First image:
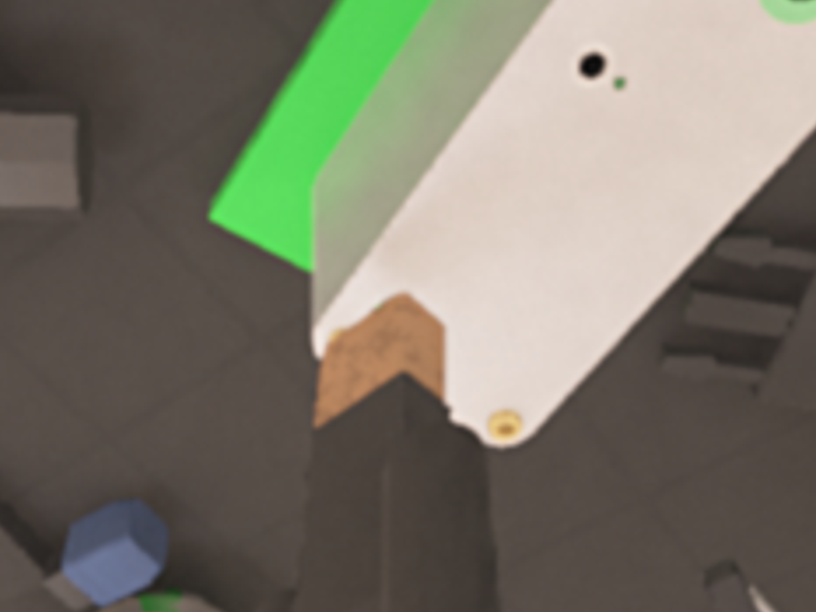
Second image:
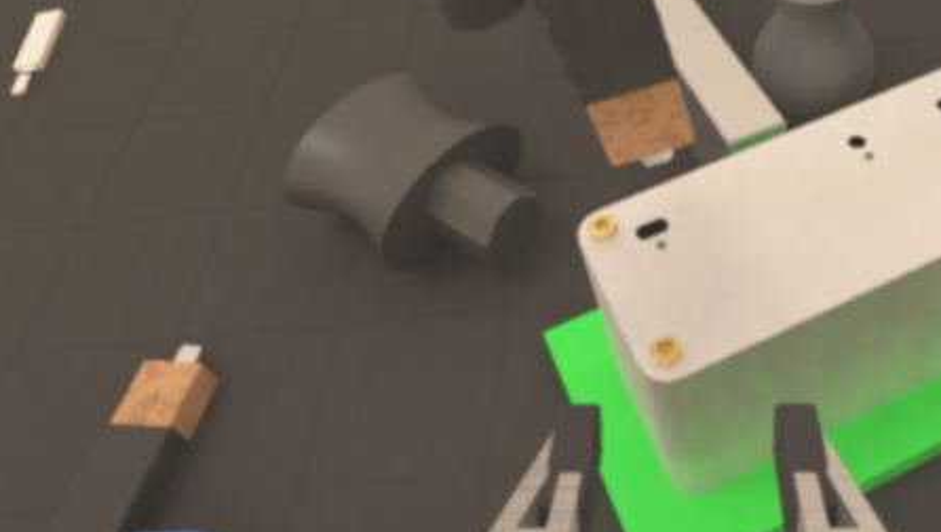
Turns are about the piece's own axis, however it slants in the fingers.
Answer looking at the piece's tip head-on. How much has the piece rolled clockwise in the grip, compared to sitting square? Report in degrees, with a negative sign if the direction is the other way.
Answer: -13.7

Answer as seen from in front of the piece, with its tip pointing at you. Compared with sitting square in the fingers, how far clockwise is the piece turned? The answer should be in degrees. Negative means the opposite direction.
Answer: -13.7
